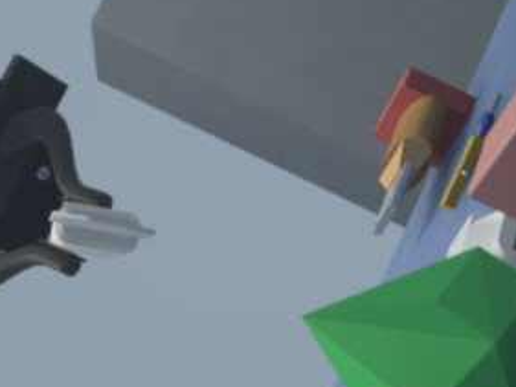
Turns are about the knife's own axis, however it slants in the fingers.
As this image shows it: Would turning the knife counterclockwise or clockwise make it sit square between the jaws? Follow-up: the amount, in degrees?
16.5° clockwise
